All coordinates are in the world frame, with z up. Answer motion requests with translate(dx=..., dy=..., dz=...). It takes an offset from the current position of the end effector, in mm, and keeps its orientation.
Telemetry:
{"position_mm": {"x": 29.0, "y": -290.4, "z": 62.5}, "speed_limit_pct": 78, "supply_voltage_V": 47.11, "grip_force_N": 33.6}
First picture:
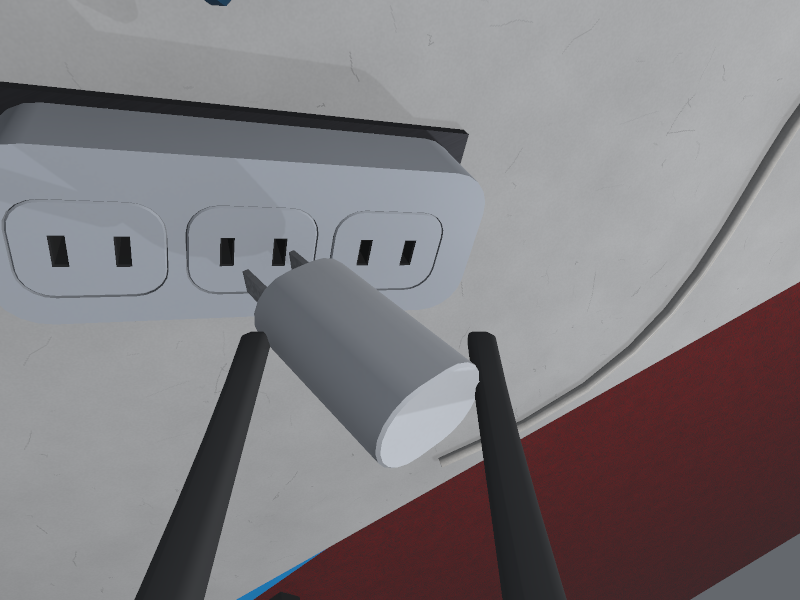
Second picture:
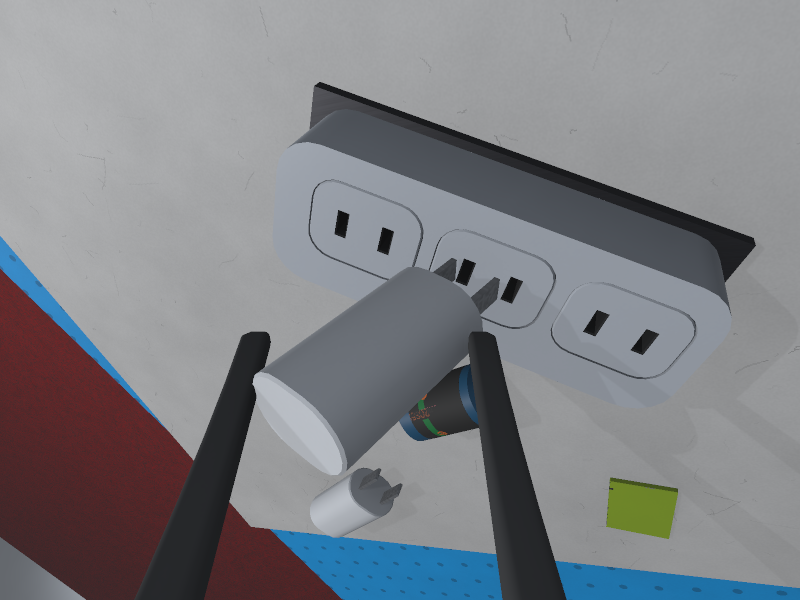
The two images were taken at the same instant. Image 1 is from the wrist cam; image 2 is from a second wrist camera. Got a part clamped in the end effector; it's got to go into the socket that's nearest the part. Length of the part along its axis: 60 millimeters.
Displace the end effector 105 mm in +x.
translate(dx=105.0, dy=0.0, dz=0.0)
